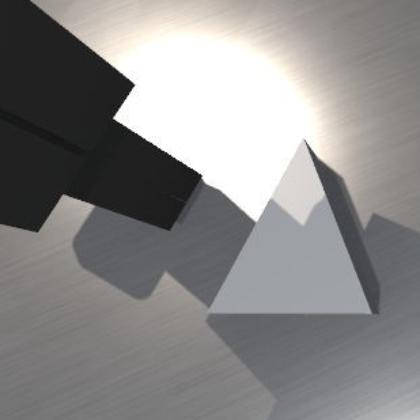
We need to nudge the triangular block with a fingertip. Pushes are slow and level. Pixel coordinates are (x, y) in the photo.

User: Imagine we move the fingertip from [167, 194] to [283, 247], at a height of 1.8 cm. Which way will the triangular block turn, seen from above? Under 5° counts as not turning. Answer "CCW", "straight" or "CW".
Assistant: straight
